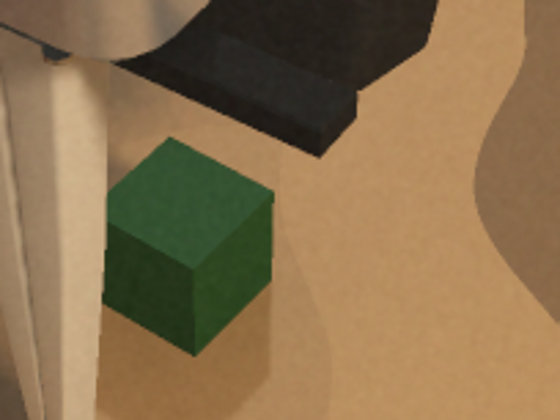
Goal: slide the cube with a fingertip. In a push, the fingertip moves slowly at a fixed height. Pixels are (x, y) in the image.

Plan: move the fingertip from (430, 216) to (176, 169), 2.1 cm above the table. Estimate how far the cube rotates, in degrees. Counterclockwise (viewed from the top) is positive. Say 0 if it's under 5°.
15
